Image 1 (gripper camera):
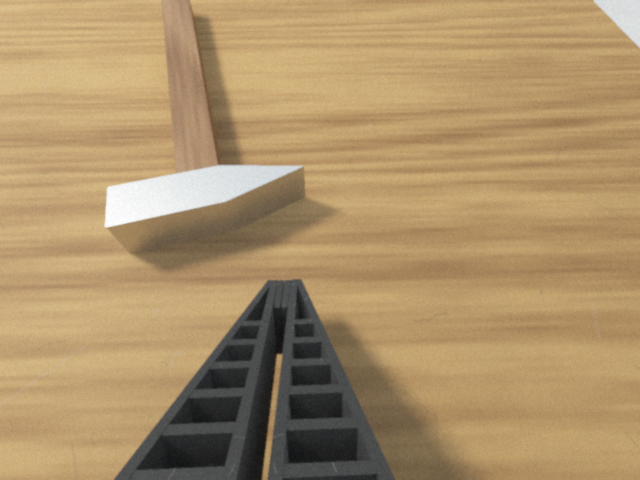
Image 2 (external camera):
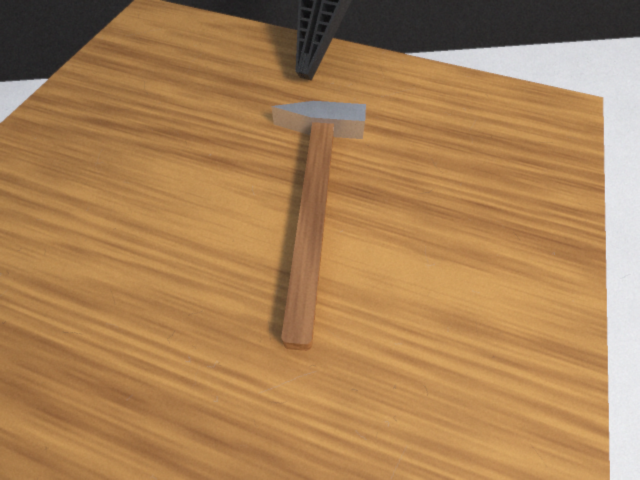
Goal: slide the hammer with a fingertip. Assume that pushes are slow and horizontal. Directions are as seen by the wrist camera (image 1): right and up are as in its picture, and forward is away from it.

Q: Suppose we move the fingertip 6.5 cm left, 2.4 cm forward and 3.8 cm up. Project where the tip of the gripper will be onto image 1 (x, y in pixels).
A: [139, 201]

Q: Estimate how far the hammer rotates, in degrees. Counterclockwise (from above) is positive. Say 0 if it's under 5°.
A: -22
